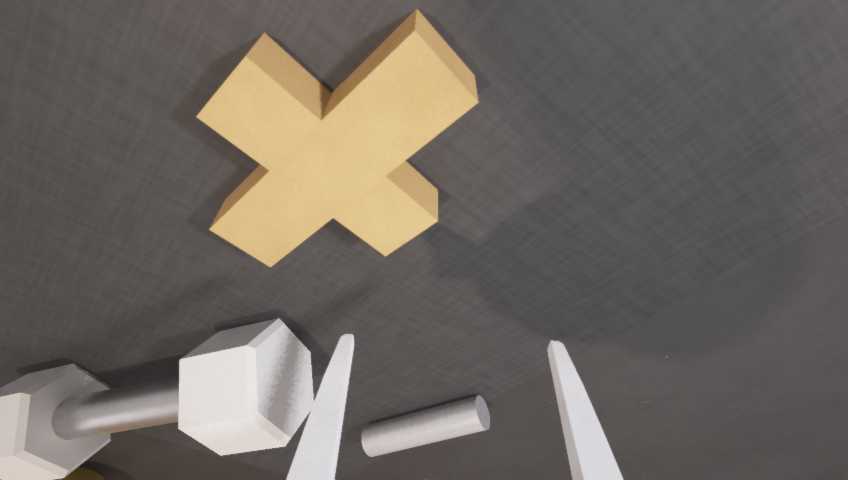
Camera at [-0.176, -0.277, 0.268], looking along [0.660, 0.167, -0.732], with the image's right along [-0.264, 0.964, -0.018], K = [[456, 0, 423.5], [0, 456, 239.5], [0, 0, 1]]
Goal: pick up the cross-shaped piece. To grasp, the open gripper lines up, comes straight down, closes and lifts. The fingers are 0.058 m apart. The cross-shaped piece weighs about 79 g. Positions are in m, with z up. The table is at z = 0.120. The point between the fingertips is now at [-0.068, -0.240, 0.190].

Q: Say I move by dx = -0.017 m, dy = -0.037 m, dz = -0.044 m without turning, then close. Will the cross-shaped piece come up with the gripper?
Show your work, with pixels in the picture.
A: Open fingertips: [268, 179] and [444, 185]
Their height above the table: 0.026 m
Way in: clear.
Between the pads: nothing. They close 0.007 m short of it.
Answer: No

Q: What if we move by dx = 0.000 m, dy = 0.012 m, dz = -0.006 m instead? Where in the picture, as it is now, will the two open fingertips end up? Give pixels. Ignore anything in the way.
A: [393, 329] and [580, 335]

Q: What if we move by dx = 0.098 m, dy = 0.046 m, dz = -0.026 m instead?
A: [419, 420] and [536, 424]

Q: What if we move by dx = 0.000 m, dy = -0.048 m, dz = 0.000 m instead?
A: [184, 309] and [392, 316]

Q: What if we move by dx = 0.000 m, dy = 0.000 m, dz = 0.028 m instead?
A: [339, 430] and [569, 437]

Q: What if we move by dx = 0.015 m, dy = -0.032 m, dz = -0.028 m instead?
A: [266, 280] and [432, 285]

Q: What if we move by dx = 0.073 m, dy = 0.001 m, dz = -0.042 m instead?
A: [342, 350] and [465, 354]

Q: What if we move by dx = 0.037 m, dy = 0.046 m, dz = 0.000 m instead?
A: [462, 415] and [620, 420]

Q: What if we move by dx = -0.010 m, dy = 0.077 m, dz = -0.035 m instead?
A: [579, 279] and [736, 284]
